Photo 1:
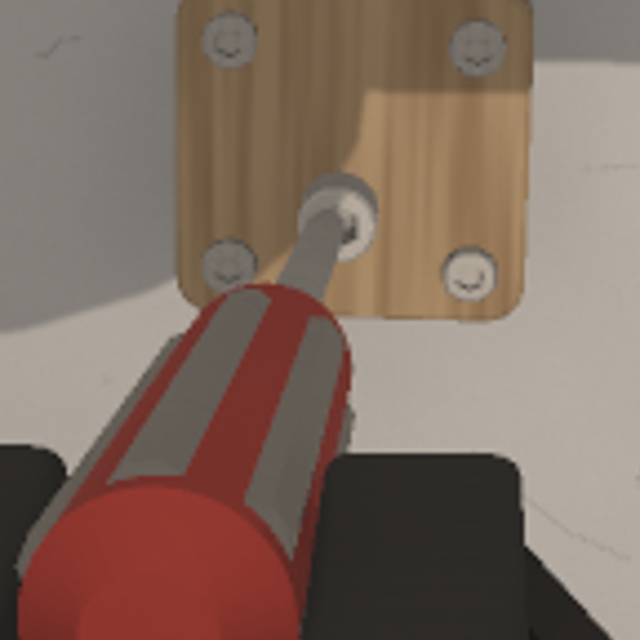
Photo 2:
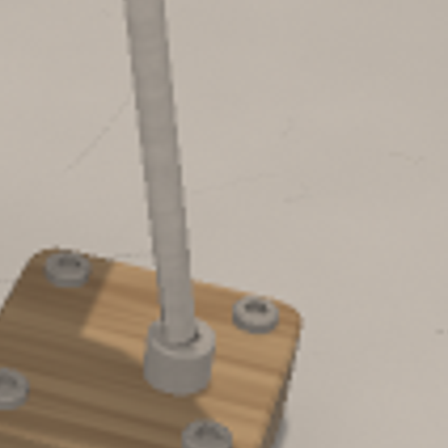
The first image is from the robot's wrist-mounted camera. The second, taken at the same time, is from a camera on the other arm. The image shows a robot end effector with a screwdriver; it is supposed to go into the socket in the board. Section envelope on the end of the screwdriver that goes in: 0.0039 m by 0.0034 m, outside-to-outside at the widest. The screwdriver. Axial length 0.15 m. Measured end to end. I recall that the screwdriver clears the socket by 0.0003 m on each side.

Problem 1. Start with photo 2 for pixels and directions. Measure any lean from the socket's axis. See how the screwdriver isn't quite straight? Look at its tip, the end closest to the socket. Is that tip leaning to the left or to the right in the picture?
Right
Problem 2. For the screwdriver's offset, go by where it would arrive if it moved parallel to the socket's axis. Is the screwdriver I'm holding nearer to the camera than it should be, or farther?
It's nearer than it should be.
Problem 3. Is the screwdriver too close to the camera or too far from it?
Too close
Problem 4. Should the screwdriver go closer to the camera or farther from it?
Farther
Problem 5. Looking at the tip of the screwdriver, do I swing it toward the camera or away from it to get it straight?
Away
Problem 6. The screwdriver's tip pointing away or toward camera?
toward
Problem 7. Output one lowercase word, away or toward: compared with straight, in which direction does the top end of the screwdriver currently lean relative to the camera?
away
